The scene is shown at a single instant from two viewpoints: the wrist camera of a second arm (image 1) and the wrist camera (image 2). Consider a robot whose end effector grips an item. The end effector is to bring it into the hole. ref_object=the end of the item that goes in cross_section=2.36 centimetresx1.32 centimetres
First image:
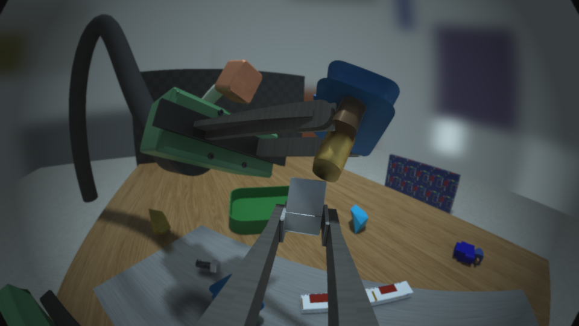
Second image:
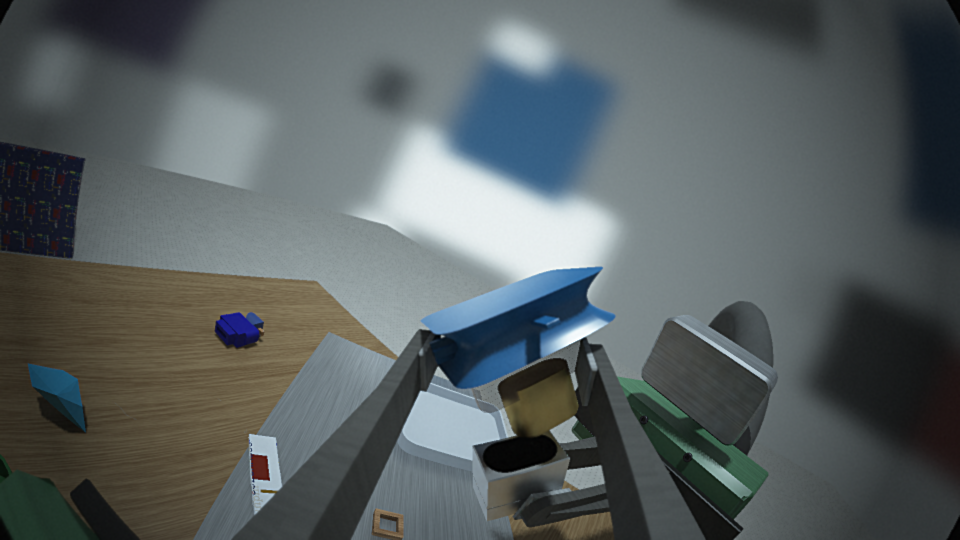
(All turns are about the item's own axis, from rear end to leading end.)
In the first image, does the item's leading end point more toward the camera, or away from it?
Toward
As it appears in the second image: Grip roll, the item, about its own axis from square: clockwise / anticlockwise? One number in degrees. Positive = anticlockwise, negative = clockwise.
25.9
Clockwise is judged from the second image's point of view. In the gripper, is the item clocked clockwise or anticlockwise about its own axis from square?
Anticlockwise
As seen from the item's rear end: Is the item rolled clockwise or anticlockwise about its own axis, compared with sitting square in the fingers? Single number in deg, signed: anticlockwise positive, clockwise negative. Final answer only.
25.9
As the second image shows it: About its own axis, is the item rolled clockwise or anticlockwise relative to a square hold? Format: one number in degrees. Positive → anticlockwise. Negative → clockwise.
25.9
